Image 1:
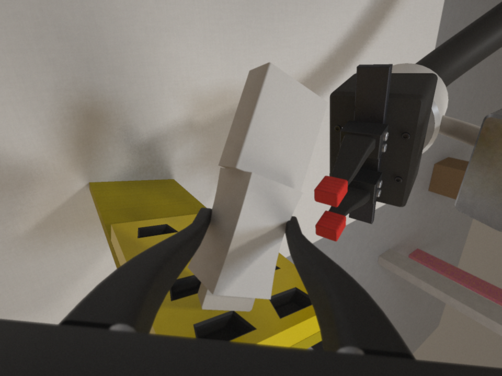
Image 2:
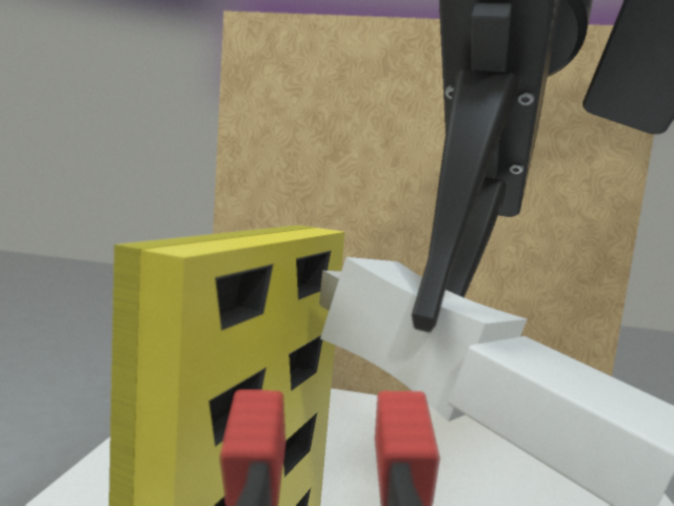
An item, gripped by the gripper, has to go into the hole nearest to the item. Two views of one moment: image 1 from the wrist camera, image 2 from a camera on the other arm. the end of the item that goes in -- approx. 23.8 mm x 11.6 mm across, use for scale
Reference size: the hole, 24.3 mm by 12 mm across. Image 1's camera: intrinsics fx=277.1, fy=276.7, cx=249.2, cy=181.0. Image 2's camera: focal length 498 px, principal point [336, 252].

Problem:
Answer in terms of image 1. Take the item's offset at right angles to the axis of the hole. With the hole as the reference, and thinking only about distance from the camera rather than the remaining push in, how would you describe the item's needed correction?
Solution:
Closer to the camera

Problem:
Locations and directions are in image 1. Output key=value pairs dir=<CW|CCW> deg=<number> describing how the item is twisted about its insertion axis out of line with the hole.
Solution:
dir=CW deg=5

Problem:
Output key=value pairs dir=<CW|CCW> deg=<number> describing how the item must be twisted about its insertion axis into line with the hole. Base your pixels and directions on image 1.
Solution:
dir=CCW deg=5

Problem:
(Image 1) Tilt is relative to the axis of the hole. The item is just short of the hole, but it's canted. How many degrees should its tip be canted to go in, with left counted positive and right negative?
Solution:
-10°

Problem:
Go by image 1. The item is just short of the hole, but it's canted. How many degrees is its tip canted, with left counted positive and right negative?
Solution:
+10°

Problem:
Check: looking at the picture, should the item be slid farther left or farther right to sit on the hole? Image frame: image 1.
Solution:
Farther right

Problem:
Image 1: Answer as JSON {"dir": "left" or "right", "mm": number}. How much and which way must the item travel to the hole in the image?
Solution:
{"dir": "right", "mm": 1.7}

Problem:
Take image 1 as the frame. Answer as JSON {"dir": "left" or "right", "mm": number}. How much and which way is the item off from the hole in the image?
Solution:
{"dir": "left", "mm": 1.7}

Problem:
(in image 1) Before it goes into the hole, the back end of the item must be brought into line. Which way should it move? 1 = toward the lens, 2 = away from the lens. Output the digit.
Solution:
1

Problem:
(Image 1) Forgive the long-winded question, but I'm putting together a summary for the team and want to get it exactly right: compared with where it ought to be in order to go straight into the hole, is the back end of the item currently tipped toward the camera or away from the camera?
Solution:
Away
